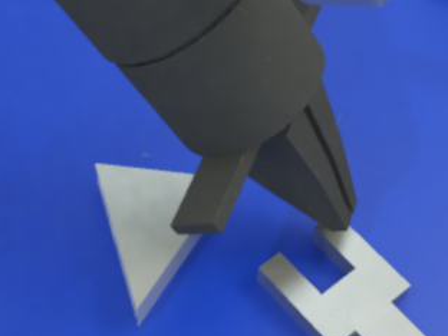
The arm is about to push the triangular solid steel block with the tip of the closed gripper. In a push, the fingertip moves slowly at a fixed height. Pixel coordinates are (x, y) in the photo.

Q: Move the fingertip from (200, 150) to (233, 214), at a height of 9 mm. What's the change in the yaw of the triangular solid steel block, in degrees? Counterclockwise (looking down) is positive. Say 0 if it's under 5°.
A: -34
